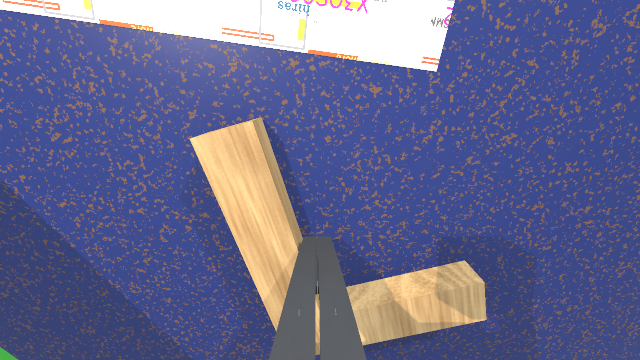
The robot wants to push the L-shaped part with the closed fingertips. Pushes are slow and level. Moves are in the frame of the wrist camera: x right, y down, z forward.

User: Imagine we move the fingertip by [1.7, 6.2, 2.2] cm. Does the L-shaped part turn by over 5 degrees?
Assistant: No.

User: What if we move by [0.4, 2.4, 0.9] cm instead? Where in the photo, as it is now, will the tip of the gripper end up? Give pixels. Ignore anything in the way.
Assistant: [323, 279]
